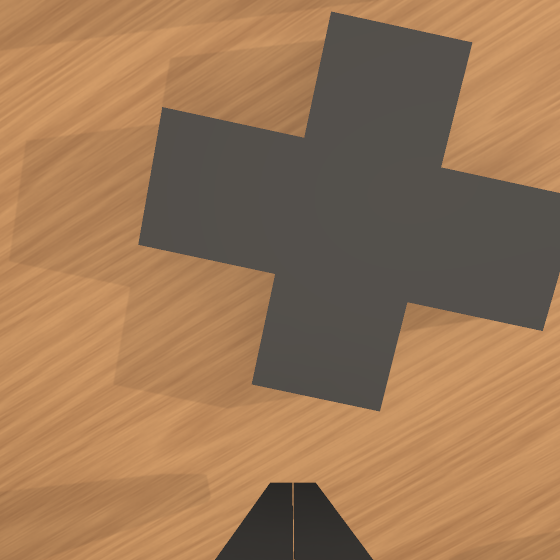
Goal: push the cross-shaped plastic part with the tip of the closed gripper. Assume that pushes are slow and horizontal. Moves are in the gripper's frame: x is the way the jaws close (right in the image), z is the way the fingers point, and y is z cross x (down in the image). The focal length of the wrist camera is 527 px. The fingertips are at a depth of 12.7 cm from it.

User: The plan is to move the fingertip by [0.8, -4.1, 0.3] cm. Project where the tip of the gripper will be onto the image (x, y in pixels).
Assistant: [325, 329]

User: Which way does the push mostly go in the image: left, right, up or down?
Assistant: up

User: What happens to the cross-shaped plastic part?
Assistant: It slides along with almost no turn.

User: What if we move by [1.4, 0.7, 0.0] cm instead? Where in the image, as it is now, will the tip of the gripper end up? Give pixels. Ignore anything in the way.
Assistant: [349, 520]

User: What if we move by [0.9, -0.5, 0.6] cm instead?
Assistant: [330, 462]
